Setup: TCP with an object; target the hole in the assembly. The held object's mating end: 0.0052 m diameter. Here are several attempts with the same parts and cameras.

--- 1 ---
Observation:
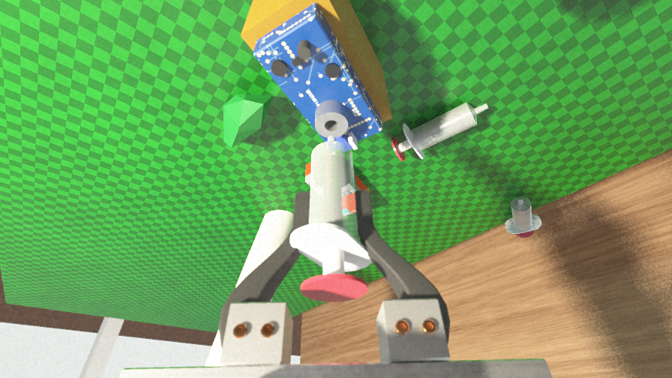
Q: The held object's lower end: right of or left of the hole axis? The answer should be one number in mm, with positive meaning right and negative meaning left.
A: 0.0

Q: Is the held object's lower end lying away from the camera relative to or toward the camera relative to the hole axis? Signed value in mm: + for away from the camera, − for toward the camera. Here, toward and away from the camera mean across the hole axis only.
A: 0.0

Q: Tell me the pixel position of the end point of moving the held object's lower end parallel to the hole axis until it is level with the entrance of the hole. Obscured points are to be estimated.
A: [331, 125]

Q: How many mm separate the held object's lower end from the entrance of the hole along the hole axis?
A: 10.0 mm

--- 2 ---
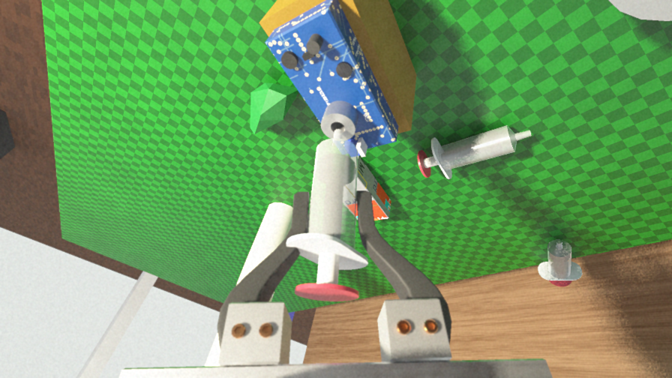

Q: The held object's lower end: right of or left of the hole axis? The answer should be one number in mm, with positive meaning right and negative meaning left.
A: 1.0

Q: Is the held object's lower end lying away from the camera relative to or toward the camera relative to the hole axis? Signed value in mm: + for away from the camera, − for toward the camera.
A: 0.2

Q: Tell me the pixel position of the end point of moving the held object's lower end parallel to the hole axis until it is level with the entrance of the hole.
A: [339, 128]

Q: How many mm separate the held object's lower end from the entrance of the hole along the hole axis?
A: 2.4 mm

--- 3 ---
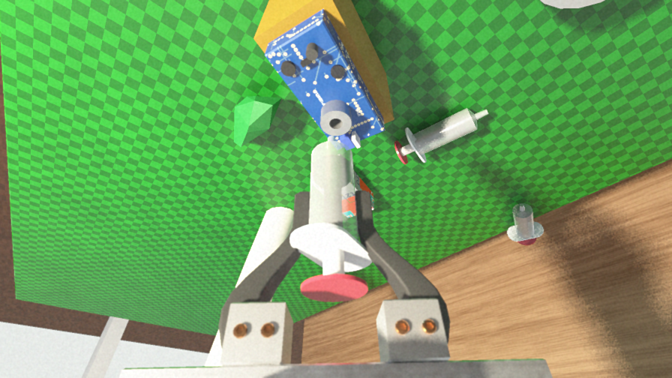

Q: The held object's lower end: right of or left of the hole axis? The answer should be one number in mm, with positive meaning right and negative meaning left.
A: -2.0

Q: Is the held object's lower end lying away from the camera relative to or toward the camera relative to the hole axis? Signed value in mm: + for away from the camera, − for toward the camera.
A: -5.5

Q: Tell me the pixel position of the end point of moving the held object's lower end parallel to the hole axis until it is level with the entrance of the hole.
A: [332, 115]

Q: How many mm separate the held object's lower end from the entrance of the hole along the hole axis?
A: 19.1 mm

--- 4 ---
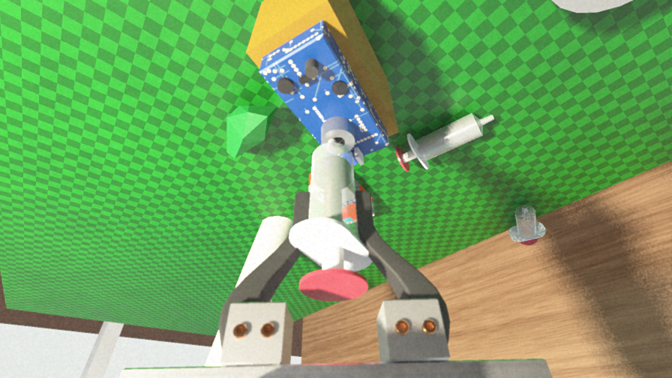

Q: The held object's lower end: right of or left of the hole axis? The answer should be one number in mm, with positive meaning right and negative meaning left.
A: -2.9

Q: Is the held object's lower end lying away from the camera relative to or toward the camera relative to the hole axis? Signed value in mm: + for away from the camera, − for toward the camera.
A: -1.7

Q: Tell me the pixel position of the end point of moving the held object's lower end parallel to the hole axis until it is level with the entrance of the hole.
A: [332, 140]

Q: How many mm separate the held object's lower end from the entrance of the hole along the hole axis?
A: 1.3 mm

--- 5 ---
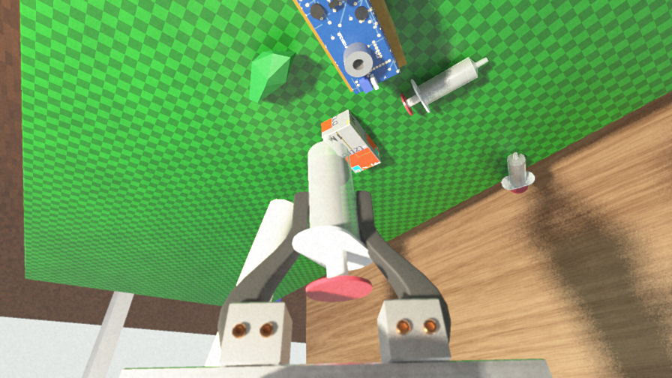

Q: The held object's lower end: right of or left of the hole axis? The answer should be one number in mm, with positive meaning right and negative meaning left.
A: -21.6

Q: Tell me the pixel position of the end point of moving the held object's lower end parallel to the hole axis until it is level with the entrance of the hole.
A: [324, 68]

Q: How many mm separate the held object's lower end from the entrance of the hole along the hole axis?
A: 61.2 mm

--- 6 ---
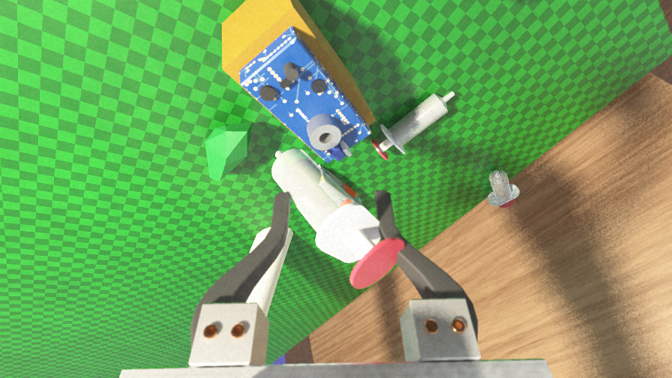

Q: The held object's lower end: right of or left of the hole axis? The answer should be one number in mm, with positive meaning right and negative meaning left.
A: -26.0

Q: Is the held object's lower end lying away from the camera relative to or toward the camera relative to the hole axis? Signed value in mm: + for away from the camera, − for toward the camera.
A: -6.1

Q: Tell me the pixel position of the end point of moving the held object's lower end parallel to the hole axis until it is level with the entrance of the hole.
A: [276, 141]

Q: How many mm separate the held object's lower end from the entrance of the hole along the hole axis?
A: 9.7 mm

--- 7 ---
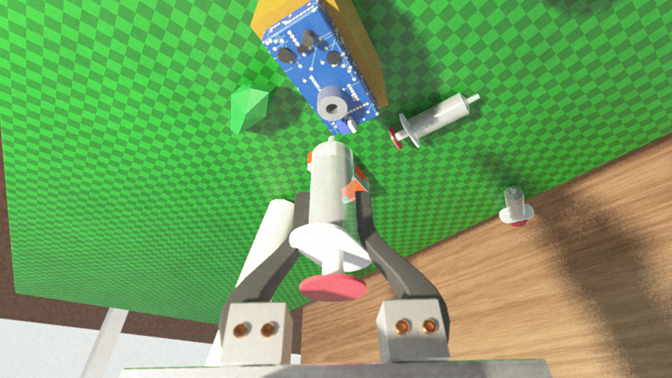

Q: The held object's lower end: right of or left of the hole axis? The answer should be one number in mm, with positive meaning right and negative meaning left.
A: -0.1

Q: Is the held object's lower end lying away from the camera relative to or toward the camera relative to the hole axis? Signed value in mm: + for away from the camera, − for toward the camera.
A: -4.3

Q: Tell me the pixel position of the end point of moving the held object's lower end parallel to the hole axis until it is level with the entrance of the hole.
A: [332, 103]

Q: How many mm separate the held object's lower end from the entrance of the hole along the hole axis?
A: 29.7 mm

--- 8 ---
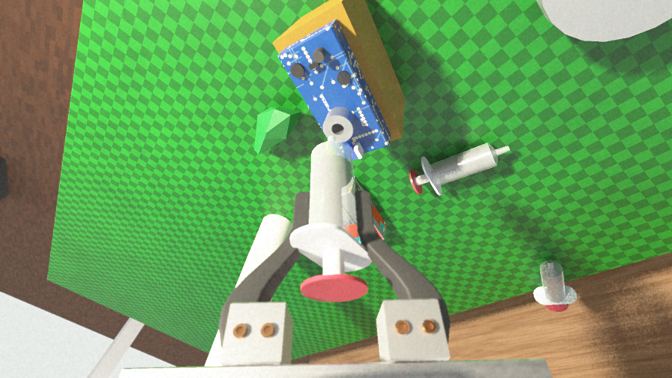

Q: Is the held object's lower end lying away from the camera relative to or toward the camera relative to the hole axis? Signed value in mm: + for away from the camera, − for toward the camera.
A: -6.1

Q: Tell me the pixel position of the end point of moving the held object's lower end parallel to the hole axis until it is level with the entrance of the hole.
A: [339, 119]

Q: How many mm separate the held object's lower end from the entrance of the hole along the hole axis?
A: 19.6 mm
